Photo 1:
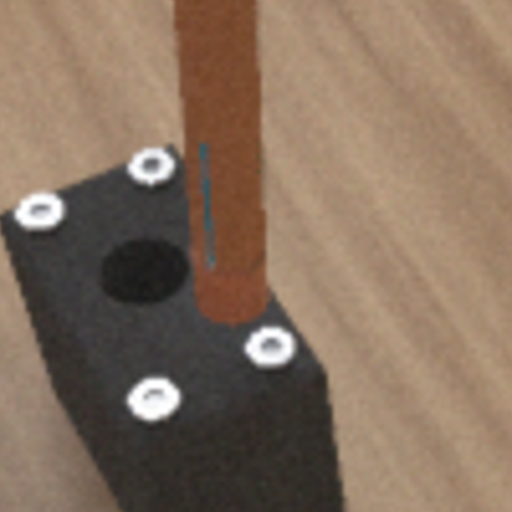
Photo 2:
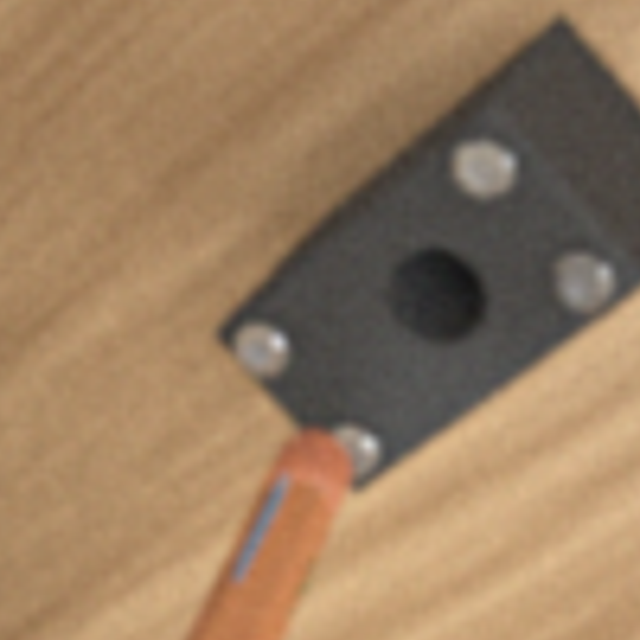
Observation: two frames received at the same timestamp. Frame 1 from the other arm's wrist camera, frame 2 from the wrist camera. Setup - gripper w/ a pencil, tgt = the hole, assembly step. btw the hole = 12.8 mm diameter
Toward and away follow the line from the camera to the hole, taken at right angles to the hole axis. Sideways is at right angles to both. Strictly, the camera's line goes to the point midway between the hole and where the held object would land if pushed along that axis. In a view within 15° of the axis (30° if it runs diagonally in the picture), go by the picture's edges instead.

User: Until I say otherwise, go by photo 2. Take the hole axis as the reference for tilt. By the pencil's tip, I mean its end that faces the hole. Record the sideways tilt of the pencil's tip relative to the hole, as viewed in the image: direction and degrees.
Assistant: Left, 6°
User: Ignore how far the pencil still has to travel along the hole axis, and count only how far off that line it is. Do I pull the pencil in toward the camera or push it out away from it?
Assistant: Pull it in toward the camera, 22 mm.
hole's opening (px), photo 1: x=143, y=271
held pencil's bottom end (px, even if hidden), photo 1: x=232, y=303
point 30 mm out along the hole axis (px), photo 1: x=106, y=120
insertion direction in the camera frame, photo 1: [-0.01, 0.56, 0.83]
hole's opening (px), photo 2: x=437, y=296
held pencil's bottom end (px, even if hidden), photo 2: x=317, y=460
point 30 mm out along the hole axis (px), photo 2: x=362, y=404
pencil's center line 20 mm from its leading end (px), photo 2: x=274, y=553
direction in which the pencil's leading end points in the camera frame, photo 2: [0.35, -0.45, 0.82]
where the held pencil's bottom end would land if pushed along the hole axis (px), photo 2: x=347, y=418
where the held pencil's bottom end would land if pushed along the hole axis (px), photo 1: x=242, y=356
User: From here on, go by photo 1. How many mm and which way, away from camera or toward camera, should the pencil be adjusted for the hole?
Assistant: 19 mm away from the camera.
